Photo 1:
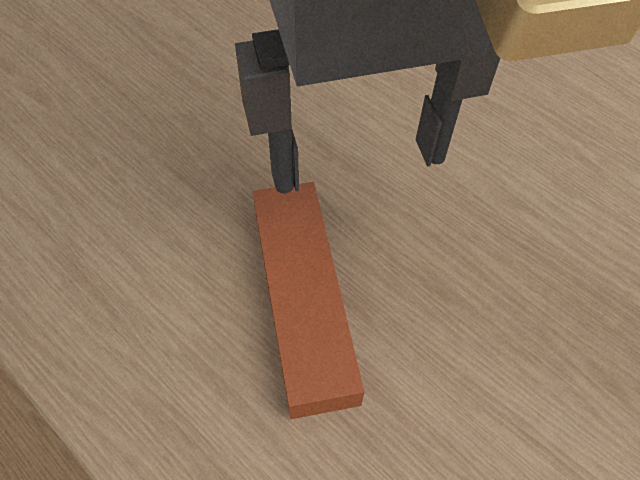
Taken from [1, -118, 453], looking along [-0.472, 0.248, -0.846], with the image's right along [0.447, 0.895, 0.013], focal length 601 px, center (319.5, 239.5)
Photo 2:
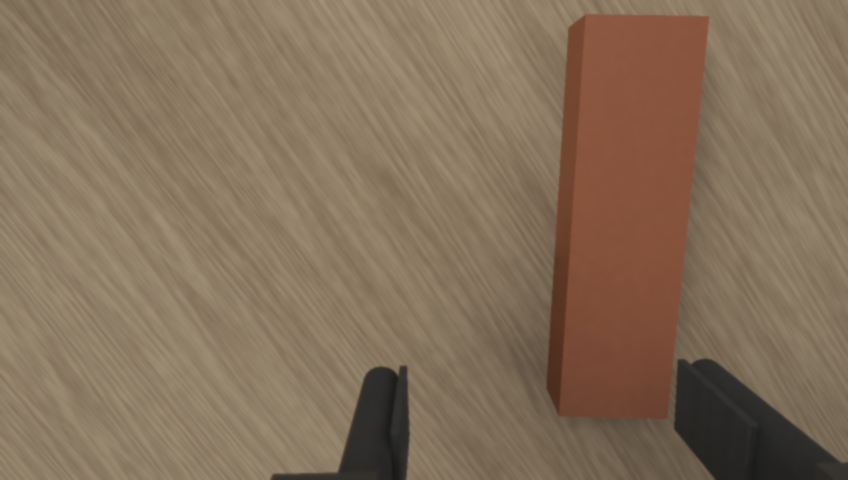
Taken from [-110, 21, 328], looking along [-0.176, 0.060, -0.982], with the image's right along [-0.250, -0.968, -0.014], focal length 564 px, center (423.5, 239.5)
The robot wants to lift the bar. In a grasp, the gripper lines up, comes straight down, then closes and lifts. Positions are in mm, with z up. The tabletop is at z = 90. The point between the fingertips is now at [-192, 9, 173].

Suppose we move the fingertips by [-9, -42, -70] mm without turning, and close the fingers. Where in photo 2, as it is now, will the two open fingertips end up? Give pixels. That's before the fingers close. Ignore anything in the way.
[520, 319] and [709, 314]

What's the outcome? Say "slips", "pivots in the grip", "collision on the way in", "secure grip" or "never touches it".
secure grip
